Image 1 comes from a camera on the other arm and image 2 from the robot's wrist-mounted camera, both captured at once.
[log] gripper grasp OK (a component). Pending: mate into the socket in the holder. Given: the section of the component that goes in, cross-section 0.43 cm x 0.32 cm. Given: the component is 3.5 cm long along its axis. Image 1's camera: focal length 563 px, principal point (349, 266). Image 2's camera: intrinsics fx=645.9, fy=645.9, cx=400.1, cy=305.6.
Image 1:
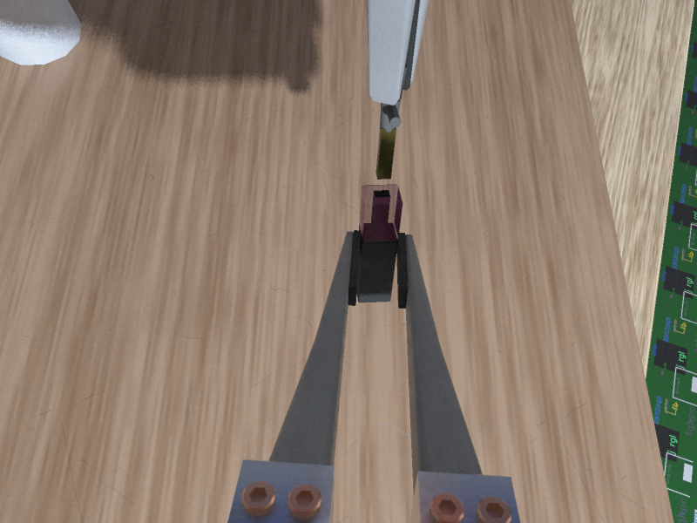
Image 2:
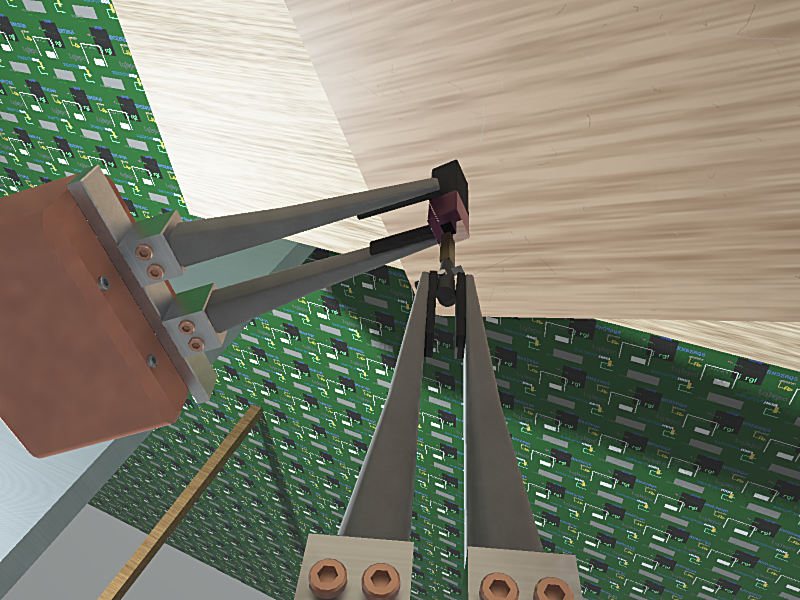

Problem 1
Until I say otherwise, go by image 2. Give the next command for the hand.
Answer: It's lined up and straight, so push it straight in.
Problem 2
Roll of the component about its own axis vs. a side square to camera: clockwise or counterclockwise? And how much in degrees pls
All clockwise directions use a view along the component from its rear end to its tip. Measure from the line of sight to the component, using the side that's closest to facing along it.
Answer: Counterclockwise, 25°
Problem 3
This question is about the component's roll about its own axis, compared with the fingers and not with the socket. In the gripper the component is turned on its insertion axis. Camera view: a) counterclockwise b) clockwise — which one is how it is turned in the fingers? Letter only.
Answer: a
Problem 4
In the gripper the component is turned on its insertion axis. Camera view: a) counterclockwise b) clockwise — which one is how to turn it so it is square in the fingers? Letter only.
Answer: b
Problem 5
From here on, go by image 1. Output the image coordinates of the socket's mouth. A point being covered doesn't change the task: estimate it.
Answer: (382, 193)
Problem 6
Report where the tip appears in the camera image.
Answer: (383, 176)
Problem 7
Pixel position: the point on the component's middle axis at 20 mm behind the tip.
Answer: (389, 116)
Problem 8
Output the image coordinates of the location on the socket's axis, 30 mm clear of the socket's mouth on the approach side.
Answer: (390, 104)
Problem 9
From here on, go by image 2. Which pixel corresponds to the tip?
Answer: (448, 238)
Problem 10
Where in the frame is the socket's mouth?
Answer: (448, 229)
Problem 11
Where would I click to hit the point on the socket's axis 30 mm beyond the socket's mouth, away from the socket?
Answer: (446, 276)
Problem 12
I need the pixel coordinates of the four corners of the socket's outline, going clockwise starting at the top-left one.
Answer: (440, 225), (450, 221), (456, 233), (445, 237)
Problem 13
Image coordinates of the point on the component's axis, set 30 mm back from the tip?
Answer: (446, 287)
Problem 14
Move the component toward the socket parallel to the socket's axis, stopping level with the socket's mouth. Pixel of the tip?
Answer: (448, 229)
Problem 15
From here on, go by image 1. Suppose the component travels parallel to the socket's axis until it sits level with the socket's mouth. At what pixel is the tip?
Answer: (381, 193)
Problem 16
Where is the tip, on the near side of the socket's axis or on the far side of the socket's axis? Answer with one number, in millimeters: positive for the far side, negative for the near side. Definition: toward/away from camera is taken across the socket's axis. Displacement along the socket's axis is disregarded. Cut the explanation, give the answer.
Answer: 0.0
